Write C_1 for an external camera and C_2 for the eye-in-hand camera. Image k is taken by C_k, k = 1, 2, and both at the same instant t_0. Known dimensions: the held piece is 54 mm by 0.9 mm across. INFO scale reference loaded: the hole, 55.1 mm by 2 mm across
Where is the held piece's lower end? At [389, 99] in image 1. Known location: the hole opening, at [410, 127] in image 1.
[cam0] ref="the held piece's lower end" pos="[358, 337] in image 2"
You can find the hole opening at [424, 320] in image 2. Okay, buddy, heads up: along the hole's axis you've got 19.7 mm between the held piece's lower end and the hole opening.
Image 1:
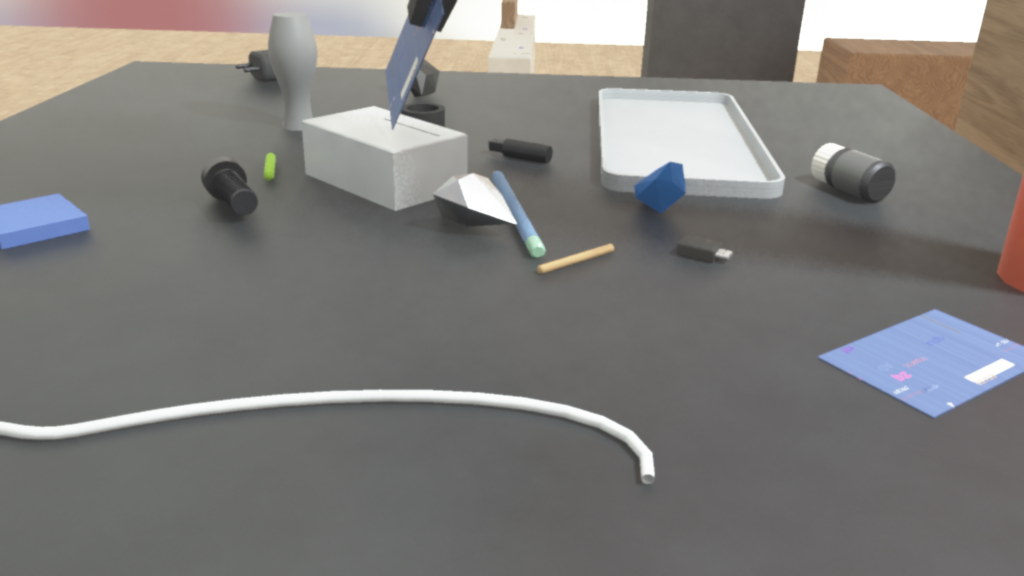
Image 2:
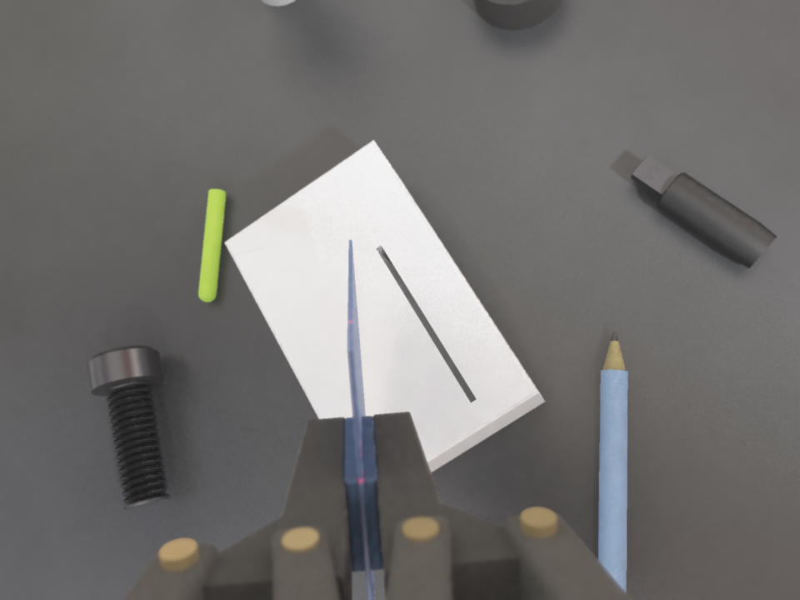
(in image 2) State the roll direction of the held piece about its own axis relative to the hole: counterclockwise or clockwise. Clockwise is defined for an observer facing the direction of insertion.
clockwise
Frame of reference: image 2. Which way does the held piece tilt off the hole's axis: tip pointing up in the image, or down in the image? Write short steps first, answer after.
Tip at [358, 337]
50 mm back along its center line: [360, 415]
If it were straight, that would be at [283, 300]
The difference has a component of 112.5 px down in the image
At about 4.9 px/mm, that's 112.5 / 4.9 = 23.0 mm
Its rear end leans asin(23.0 / 50) = 27° that way, so its tip points up in the image
Answer: up
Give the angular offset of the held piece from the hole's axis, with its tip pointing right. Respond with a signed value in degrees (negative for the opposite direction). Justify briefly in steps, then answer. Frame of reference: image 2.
Tip at [358, 337]
50 mm back along its center line: [360, 415]
If it were straight, that would be at [283, 300]
The difference has a component of 65.7 px right
At about 4.64 px/mm, that's 65.7 / 4.64 = 14.2 mm
Its rear end leans asin(14.2 / 50) = 16° that way, so its tip points left
Answer: -16
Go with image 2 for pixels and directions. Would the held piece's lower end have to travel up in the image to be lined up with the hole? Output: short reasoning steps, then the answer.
Tip at [358, 337], hole at [424, 320]
Gap along the axis ≈ 19.7 mm
Pushed straight in, it lands at [378, 347]
Its miss has a component of 24.8 px down in the image
Scale that way ≈ 3.35 px/mm
Offset = 24.8 / 3.35 = 7.4 mm
Answer: yes
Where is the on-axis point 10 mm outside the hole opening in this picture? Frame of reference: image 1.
[410, 111]
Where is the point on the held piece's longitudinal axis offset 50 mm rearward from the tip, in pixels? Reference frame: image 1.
[416, 35]
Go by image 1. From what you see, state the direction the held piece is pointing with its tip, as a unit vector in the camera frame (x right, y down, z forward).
[-0.41, 0.59, 0.69]
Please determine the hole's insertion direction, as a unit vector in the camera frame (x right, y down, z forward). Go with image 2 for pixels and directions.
[0.25, 0.20, 0.95]
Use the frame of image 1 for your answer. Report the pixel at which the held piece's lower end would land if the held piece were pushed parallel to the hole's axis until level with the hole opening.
[390, 131]
